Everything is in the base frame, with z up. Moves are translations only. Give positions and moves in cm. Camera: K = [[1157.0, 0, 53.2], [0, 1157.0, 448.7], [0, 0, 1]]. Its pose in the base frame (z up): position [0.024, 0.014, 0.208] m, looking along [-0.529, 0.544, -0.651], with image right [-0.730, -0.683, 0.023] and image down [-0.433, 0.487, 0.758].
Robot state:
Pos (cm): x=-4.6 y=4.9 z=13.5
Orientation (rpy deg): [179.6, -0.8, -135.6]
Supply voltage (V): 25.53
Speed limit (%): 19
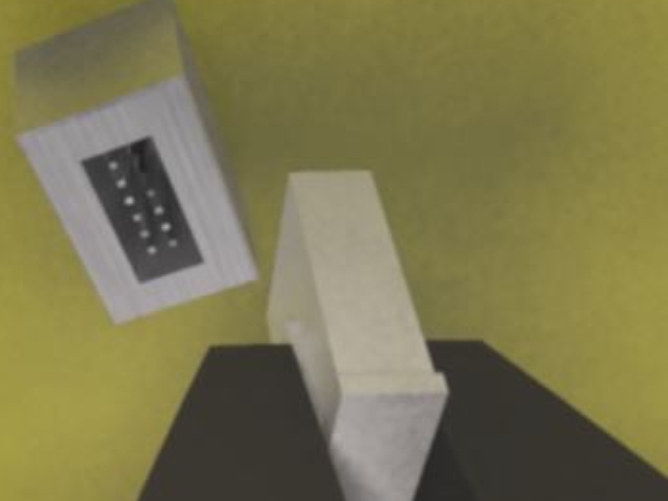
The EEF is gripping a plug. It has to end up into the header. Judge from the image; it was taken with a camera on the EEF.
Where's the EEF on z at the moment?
13.5 cm

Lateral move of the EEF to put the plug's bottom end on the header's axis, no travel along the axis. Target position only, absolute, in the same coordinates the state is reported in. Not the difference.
x=-3.8 y=6.3 z=13.5

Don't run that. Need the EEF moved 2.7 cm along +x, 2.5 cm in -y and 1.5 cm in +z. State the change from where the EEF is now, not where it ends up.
x=2.7 y=-2.5 z=1.5
